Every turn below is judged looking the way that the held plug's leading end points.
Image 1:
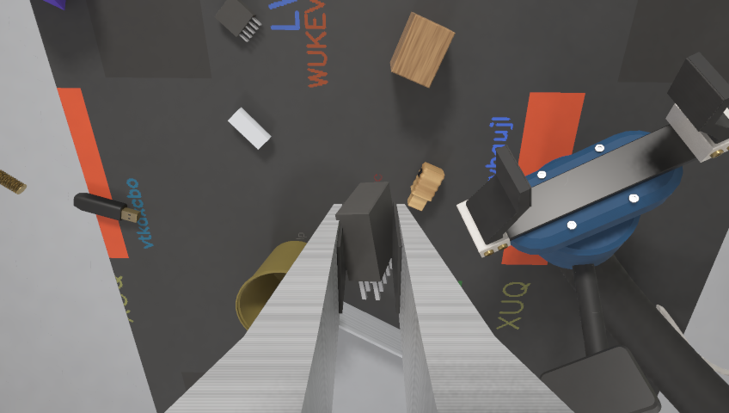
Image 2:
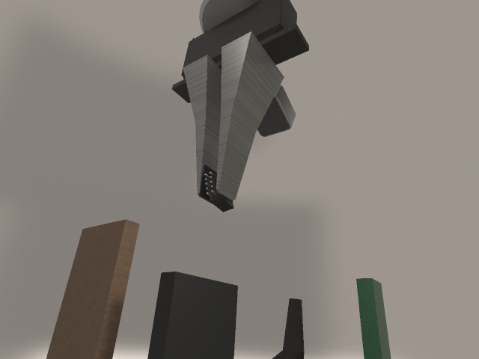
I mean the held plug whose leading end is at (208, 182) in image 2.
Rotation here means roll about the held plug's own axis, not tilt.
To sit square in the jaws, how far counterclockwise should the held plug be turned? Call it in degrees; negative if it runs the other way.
16
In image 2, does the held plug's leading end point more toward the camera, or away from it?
Toward
